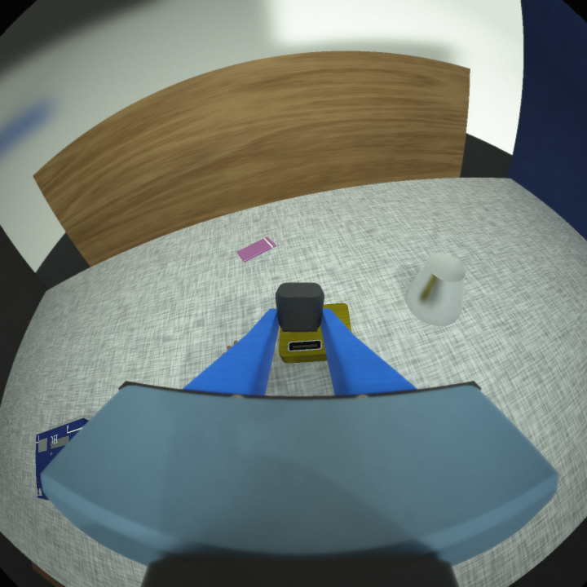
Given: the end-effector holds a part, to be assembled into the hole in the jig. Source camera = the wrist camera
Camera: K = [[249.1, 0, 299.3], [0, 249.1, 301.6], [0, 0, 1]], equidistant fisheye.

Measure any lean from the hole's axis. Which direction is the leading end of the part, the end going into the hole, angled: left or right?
left
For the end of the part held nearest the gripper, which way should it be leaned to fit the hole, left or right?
left
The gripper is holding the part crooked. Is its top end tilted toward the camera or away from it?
toward
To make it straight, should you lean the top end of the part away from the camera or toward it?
away
